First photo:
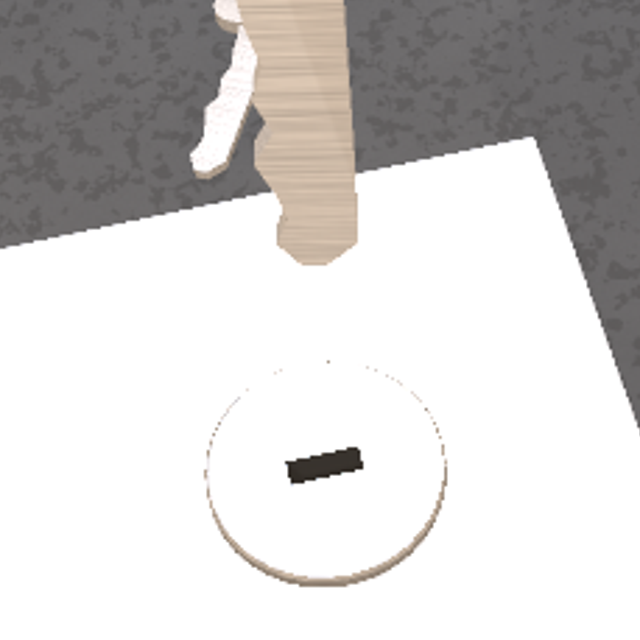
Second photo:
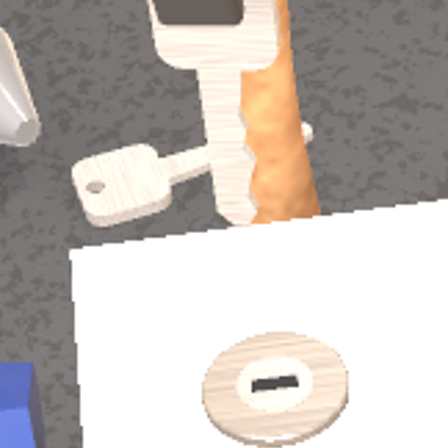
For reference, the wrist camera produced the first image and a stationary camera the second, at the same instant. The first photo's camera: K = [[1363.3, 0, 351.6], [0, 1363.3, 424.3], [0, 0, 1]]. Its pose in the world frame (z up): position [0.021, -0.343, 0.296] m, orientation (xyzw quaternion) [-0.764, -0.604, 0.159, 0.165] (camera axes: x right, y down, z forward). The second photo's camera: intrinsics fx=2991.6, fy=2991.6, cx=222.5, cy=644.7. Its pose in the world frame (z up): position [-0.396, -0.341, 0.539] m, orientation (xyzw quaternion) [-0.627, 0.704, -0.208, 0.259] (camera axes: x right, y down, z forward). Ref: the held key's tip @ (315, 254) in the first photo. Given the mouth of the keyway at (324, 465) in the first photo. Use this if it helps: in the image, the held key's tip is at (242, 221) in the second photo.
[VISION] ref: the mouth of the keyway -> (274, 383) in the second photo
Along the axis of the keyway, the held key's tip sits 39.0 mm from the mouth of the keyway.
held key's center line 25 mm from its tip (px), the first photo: (288, 36)
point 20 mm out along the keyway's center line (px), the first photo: (311, 375)
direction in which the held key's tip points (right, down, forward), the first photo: [0.04, 0.44, 0.90]
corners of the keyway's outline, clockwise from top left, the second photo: (250, 380), (297, 374), (298, 386), (252, 392)
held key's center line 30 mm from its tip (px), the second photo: (223, 79)
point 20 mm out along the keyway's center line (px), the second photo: (263, 301)
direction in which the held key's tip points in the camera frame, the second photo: [0.10, 0.62, 0.78]
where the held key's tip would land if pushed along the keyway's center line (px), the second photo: (265, 386)
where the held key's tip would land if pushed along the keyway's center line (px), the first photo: (340, 458)

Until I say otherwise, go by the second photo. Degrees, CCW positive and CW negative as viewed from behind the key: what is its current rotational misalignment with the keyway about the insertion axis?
-13°

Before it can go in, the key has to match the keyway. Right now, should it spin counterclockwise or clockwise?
counterclockwise

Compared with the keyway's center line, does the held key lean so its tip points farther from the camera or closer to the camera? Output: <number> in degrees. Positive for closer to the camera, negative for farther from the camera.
0
